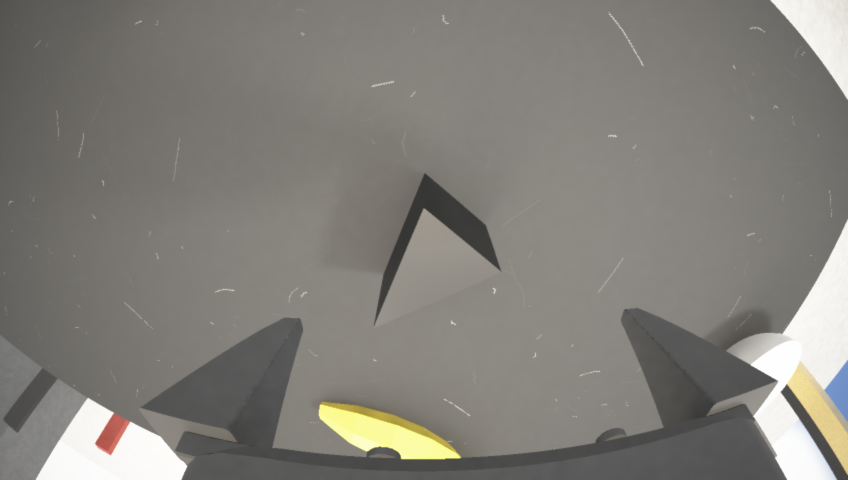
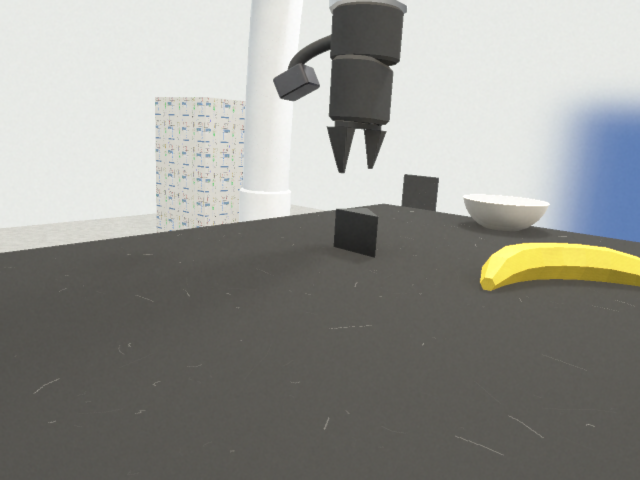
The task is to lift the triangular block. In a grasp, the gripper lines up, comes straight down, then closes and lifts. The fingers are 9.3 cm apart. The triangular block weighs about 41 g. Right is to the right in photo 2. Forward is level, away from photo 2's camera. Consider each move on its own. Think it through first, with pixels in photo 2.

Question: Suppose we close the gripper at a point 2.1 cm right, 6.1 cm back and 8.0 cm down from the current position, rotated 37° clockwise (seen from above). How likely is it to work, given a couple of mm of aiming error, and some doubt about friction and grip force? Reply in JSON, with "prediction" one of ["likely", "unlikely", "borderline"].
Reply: Open fingertips: [337, 261] and [413, 254]
Their height above the table: 0.4 cm
Way in: clear.
Between the pads: nothing. They close 1.1 cm to the side of it.
Answer: {"prediction": "unlikely"}

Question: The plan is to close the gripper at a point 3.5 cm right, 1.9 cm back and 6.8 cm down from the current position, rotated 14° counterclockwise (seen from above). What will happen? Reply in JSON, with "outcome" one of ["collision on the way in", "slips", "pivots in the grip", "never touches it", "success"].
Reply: Open fingertips: [386, 247] and [387, 230]
Their height above the table: 1.6 cm
Way in: clear.
Between the pads: nothing. They close 0.8 cm to the side of it.
Answer: {"outcome": "never touches it"}
